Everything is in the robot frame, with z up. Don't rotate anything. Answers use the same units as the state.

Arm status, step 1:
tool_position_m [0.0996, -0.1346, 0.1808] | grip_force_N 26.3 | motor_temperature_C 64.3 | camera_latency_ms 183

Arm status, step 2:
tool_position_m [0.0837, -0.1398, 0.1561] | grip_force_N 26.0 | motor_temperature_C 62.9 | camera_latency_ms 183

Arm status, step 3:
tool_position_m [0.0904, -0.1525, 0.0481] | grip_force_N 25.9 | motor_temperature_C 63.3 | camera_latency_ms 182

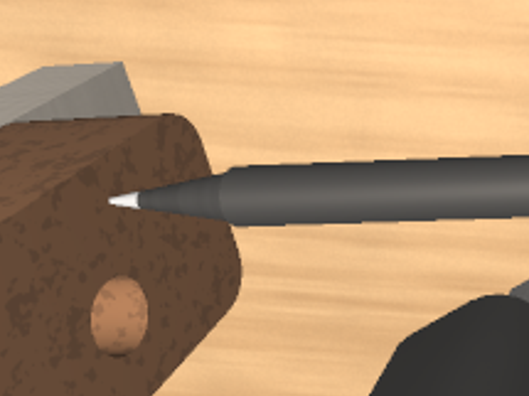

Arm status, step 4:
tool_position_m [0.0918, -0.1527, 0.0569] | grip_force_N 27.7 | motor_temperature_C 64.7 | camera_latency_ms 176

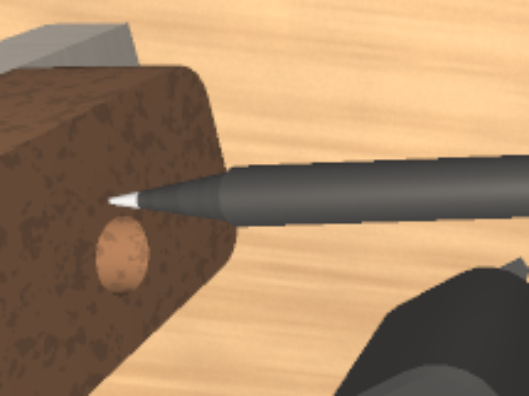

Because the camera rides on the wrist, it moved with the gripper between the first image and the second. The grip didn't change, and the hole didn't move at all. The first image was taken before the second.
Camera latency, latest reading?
176 ms
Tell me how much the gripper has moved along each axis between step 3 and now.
[0.0014, -0.0002, 0.0088]
